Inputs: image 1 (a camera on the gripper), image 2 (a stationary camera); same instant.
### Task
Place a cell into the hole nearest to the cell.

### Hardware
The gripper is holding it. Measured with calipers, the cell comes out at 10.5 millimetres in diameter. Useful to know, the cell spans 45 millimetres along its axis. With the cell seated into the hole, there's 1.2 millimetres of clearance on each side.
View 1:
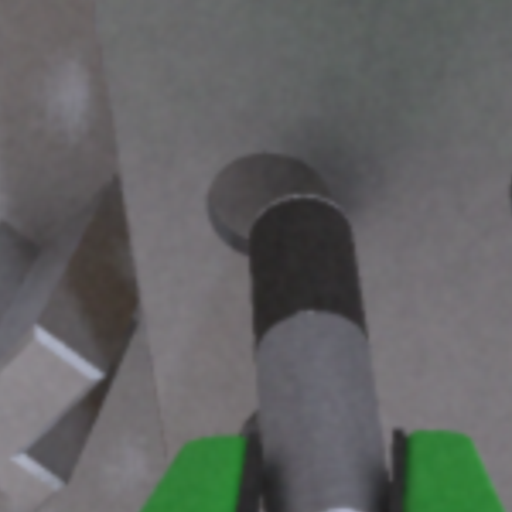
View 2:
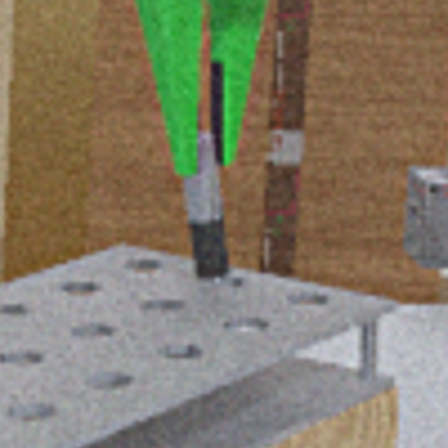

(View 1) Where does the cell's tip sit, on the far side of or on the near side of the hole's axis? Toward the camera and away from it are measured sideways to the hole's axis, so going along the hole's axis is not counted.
far side

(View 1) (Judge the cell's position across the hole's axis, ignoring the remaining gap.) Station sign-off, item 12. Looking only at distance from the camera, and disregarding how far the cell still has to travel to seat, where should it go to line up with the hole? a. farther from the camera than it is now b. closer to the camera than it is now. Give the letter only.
b

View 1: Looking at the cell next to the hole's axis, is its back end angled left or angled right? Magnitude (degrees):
right, 8°

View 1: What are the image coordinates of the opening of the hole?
x=269, y=207

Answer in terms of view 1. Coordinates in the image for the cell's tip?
x=300, y=235

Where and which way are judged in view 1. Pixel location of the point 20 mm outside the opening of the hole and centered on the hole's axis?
x=248, y=324

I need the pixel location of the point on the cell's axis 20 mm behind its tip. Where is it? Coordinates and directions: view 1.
x=313, y=364

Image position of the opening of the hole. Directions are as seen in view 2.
x=224, y=281

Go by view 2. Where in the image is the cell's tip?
x=213, y=275

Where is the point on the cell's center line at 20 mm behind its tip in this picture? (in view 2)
x=205, y=213

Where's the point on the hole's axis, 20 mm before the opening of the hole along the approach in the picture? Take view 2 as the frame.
x=224, y=218

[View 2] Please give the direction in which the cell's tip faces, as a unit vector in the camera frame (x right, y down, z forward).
[0.12, 0.94, 0.33]

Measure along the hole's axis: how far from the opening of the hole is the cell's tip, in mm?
2 mm

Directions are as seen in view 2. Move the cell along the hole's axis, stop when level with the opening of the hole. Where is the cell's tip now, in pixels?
x=213, y=283

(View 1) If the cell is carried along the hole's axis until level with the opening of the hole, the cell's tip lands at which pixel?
x=302, y=222
